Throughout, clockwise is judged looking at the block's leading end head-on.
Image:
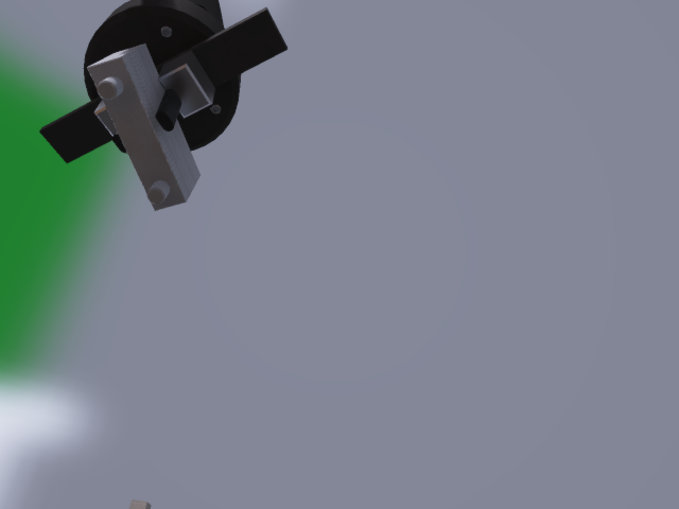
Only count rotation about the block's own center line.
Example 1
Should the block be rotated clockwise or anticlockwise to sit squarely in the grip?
Anticlockwise
